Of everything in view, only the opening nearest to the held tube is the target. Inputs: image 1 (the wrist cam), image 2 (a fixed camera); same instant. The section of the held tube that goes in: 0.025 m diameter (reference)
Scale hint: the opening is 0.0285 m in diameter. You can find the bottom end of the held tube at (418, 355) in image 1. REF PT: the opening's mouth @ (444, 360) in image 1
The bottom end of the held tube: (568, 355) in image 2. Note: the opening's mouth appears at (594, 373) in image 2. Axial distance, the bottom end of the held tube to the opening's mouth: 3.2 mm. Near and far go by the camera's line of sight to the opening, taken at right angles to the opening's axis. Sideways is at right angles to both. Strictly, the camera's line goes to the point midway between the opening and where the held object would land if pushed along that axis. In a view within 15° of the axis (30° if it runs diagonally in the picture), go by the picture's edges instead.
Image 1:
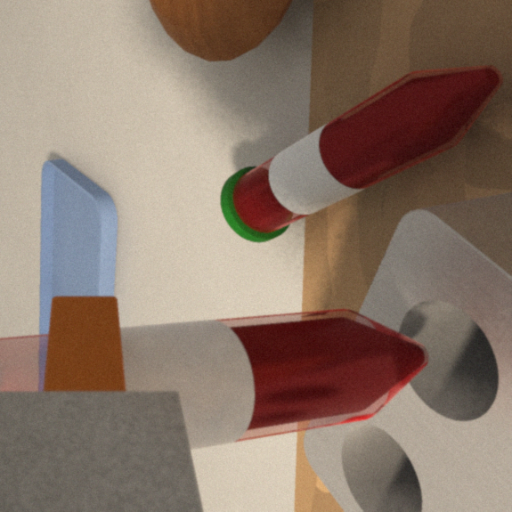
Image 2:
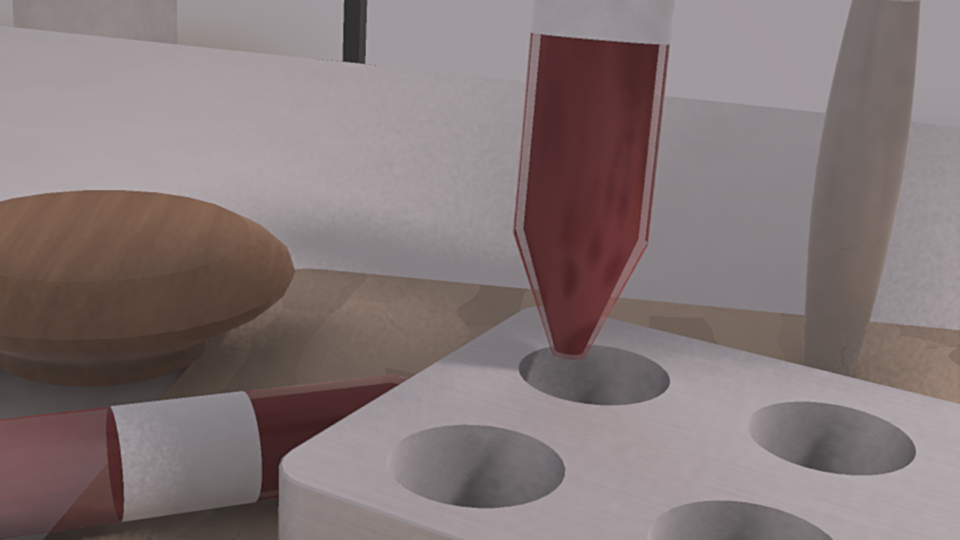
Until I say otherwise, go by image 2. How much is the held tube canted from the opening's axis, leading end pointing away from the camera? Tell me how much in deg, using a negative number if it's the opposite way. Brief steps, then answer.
If it were straight, the held tube would be seen about 68° from end-on
It's seen about 75° from end-on
Its rear end leans 75 - 68 = 7° away from the camera, so its leading end points toward the camera
Answer: -7
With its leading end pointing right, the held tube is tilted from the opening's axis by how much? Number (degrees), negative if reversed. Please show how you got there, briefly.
Leading end at (568, 355)
50 mm back along its center line: (595, 86)
If it were straight, that would be at (591, 91)
The difference has a component of 2.9 px right
At about 5.66 px/mm, that's 2.9 / 5.66 = 0.5 mm
Its rear end leans asin(0.5 / 50) = 1° that way, so its leading end points left
Answer: -1
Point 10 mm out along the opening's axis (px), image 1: (413, 369)
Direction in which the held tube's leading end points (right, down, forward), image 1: [0.90, 0.00, 0.44]
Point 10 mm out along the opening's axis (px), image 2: (598, 323)
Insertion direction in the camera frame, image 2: [-0.06, 0.94, 0.33]
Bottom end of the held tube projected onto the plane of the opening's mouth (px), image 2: (567, 370)
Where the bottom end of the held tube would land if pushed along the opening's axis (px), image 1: (427, 352)
